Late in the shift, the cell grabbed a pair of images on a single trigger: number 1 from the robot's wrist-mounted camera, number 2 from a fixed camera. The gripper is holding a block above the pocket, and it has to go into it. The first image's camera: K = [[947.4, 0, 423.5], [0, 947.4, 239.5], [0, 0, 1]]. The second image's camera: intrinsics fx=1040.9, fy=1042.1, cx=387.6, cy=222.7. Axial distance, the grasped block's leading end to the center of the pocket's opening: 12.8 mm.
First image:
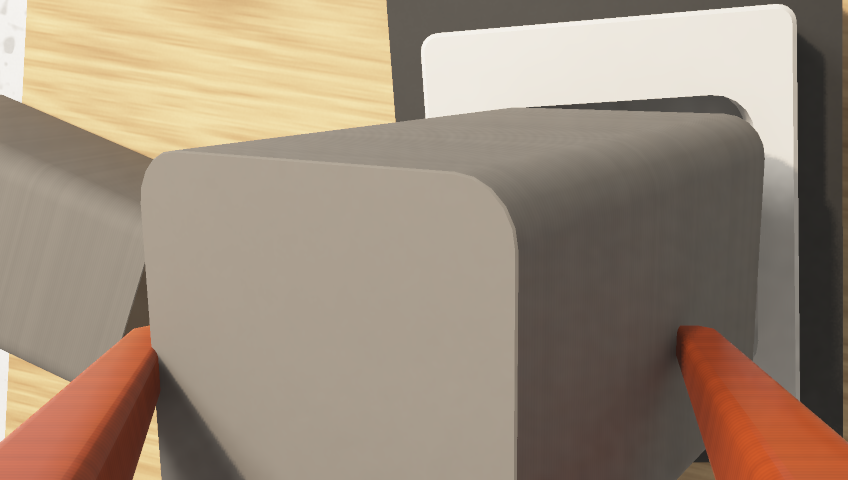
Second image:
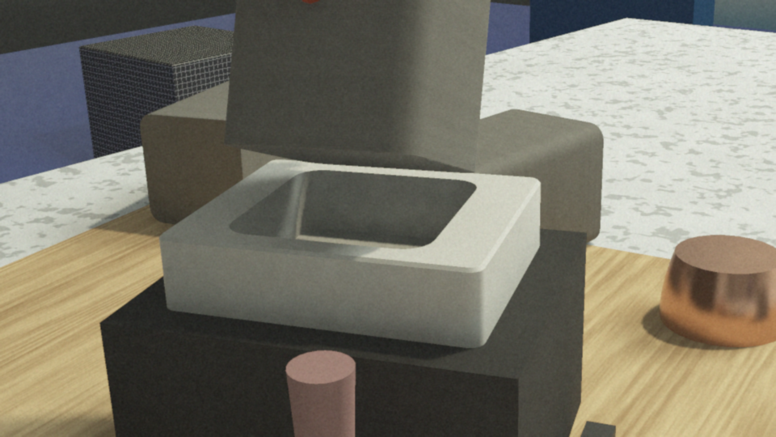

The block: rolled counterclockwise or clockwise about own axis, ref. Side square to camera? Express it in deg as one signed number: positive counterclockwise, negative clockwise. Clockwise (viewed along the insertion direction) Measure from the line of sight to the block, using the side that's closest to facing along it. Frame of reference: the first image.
-29
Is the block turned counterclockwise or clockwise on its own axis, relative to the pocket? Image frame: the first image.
Clockwise
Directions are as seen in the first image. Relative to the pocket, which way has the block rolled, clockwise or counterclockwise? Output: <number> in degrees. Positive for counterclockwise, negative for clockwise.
-4
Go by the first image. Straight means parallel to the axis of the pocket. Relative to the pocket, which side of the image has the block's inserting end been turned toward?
Right
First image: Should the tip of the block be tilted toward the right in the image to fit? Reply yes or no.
no
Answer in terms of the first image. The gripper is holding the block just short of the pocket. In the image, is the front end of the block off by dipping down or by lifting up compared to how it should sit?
up
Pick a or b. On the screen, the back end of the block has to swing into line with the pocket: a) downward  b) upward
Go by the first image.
b
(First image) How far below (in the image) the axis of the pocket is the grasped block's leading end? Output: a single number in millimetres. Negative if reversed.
0.3
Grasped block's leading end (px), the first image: [608, 257]
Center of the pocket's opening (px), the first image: [608, 243]
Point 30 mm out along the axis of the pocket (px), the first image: [601, 276]
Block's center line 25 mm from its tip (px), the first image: [544, 287]
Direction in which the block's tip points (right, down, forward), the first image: [0.57, -0.17, 0.80]
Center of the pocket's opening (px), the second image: [358, 205]
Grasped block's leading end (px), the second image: [354, 159]
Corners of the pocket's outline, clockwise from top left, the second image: [218, 231], [305, 168], [483, 181], [425, 251]
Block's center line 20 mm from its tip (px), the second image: [361, 84]
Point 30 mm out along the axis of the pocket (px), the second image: [352, 95]
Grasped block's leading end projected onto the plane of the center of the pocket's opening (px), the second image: [356, 205]
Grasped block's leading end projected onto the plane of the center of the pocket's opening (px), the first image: [610, 245]
